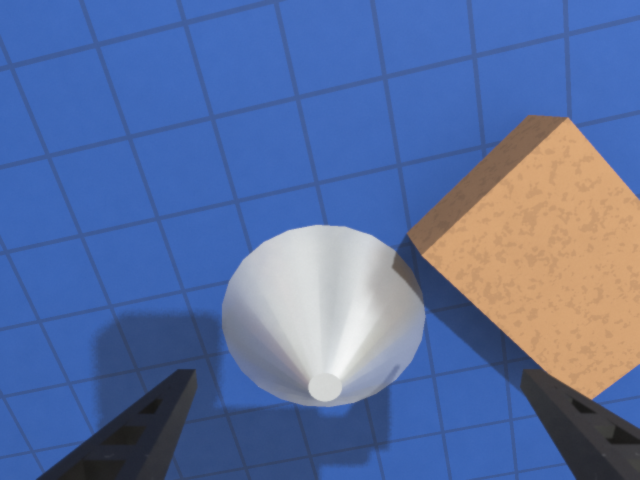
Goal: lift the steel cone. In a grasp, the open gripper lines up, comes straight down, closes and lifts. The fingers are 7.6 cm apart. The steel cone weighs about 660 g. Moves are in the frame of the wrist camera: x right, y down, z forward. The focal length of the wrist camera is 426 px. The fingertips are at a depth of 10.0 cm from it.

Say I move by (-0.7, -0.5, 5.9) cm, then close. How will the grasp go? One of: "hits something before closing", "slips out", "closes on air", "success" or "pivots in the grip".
slips out
